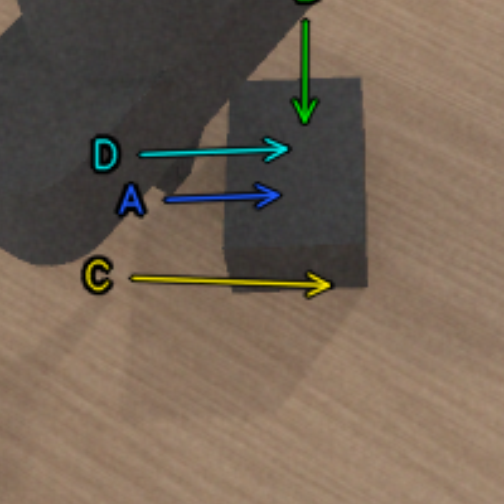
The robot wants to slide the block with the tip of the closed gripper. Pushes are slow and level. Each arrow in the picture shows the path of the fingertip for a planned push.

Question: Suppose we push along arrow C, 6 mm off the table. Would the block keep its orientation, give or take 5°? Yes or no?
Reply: No
